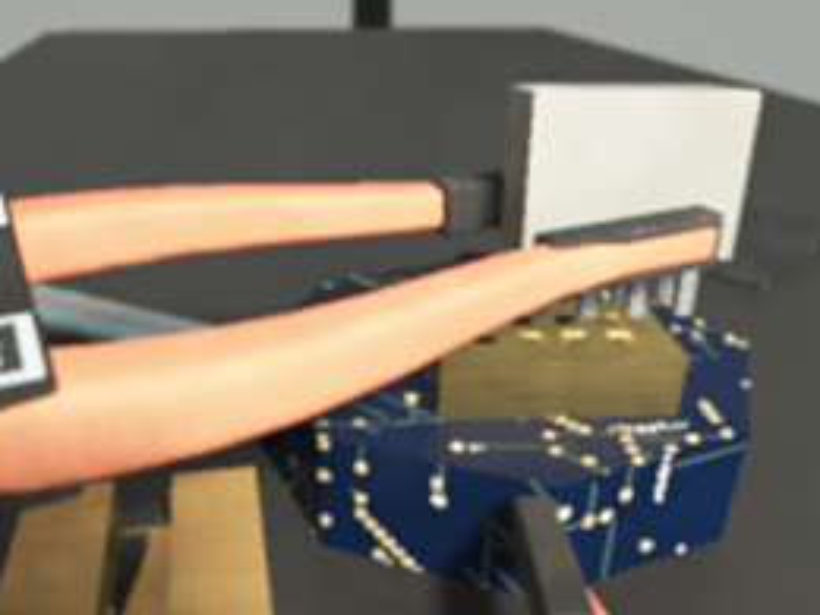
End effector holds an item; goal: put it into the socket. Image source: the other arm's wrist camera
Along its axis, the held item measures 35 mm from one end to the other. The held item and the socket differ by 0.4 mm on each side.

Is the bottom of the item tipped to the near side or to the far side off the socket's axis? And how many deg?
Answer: near side, 5.2°
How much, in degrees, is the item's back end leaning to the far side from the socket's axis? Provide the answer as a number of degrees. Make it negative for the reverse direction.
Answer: 5.2
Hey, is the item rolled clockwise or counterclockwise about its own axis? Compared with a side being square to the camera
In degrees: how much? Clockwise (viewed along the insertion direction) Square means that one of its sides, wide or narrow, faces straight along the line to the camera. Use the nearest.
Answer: counterclockwise, 20.0°
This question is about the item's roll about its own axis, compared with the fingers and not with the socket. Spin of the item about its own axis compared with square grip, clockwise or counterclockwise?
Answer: clockwise
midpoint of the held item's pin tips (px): (601, 307)
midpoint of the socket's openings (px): (549, 328)
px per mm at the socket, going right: 5.7
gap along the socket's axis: 6.1 mm
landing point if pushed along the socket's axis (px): (596, 340)
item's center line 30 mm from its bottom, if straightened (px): (629, 123)
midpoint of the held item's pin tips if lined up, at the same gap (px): (552, 296)
